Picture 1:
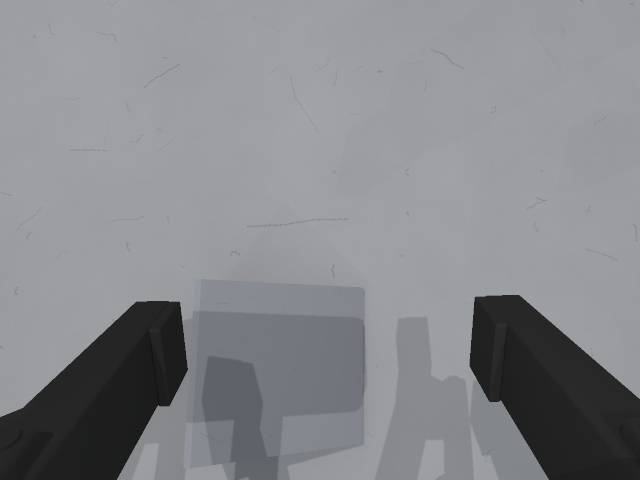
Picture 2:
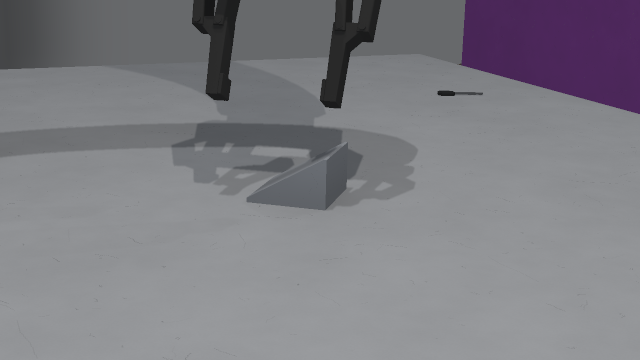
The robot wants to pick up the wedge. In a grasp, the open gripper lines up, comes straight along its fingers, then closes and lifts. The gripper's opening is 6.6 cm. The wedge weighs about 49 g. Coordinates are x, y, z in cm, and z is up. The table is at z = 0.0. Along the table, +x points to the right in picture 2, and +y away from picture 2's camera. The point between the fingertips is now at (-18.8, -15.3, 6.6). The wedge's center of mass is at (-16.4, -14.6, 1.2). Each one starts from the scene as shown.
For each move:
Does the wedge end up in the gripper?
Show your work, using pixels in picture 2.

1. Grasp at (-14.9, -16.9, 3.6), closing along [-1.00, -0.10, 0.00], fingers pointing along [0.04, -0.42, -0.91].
Open fingertips: (281, 153) and (383, 152)
Their height above the table: 3.6 cm
Way in: clear.
The fingers overlap it by 0.1 cm from their tips.
They meet a corner or a slope.
That's too steep for friction to hold.
Answer: No

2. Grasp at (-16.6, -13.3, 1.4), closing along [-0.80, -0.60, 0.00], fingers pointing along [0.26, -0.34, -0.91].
Open fingertips: (265, 177) and (343, 164)
Their height above the table: 1.4 cm
Way in: clear.
The fingers overlap it by 1.1 cm from their tips.
They meet a corner or a slope.
That's too steep for friction to hold.
Answer: No
